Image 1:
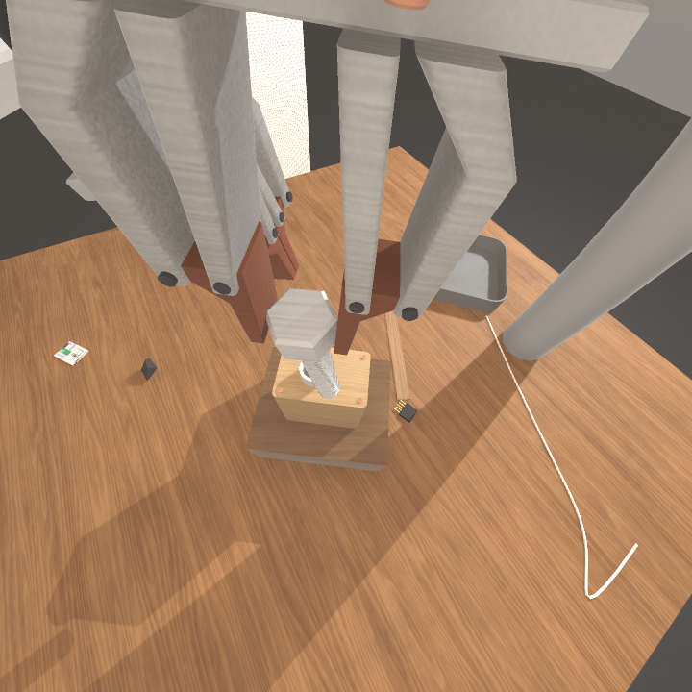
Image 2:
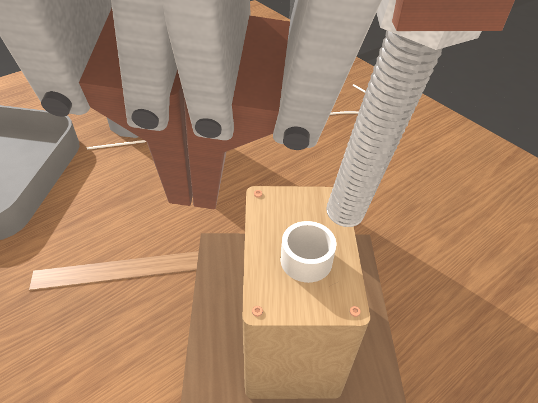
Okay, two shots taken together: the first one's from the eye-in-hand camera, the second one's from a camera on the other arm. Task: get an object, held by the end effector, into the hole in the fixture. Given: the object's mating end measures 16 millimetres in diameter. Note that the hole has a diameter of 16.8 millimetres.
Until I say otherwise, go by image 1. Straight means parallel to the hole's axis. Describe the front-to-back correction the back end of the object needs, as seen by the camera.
Leaning away from the camera
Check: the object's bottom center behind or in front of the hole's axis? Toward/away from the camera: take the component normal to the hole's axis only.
In front
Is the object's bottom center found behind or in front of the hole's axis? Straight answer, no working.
In front
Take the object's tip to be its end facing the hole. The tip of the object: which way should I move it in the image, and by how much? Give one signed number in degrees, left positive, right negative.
7°
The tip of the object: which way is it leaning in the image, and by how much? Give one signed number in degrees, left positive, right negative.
-7°
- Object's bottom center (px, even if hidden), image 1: (328, 388)
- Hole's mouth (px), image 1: (313, 367)
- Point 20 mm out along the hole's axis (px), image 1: (312, 355)
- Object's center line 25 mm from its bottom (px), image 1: (324, 377)
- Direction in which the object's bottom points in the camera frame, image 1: [0.05, 0.42, 0.91]
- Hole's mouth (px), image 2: (309, 241)
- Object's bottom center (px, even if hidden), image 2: (344, 212)
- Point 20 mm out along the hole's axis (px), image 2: (314, 206)
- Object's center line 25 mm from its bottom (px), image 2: (361, 171)
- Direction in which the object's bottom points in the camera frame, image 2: [-0.11, 0.61, 0.79]
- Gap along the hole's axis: 2.4 mm
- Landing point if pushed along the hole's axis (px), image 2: (343, 216)
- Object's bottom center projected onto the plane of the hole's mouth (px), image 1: (328, 389)
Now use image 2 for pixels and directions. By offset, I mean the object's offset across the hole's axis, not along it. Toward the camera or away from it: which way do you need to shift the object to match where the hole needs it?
Toward
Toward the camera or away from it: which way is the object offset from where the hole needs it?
Away
